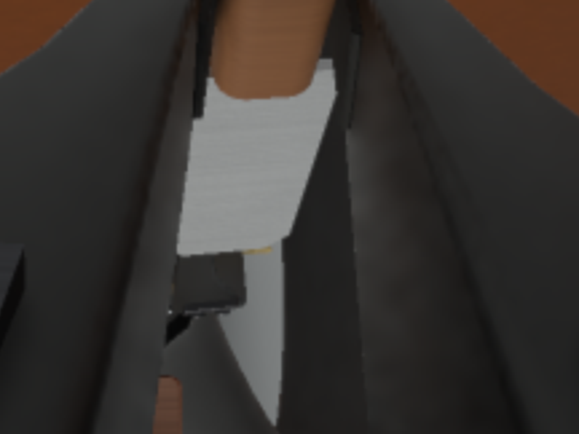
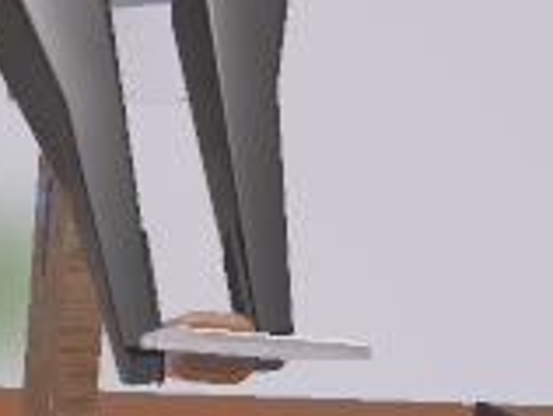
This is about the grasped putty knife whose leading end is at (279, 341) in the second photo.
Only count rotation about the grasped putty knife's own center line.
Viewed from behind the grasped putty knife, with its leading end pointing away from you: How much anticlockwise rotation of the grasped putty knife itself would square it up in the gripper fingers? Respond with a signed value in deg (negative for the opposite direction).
-11
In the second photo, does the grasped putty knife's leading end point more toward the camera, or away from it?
toward
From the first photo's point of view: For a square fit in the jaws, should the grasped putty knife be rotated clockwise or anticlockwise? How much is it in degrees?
clockwise, 11°
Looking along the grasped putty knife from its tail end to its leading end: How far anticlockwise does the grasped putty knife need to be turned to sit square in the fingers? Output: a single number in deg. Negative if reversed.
-11
